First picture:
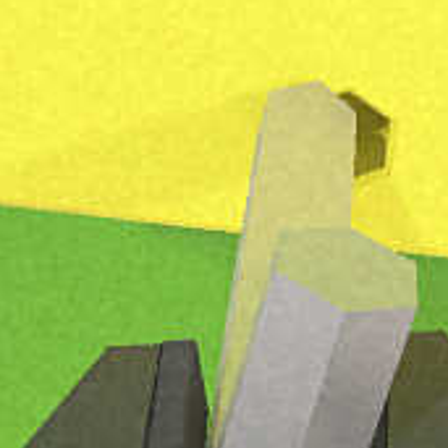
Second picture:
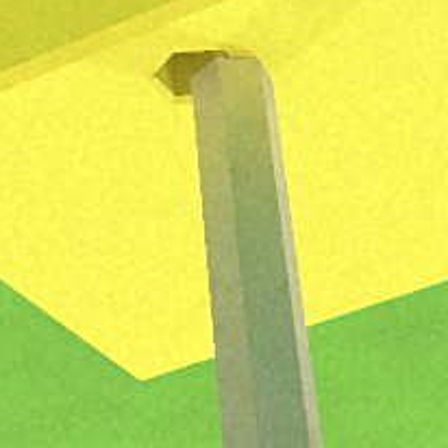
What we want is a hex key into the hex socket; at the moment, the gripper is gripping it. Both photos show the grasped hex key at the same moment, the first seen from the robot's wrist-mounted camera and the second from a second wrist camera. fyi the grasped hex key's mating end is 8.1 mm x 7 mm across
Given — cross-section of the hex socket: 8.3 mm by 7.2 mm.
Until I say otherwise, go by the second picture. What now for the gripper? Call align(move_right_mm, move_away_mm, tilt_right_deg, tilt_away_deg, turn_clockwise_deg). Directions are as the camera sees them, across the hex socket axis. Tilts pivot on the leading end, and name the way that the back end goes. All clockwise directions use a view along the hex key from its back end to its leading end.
align(-3.3, -0.1, 0, 0, -9)
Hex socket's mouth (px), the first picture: (342, 141)
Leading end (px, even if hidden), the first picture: (306, 121)
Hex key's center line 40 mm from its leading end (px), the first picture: (273, 426)
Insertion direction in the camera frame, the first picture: [0.09, -0.44, 0.89]
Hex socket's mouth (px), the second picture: (197, 77)
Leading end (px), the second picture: (231, 76)
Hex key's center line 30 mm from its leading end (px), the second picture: (265, 381)
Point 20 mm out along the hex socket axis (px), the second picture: (214, 270)
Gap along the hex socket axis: 0.1 mm
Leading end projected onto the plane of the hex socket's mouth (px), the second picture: (231, 74)
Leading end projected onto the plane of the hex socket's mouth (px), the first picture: (306, 120)
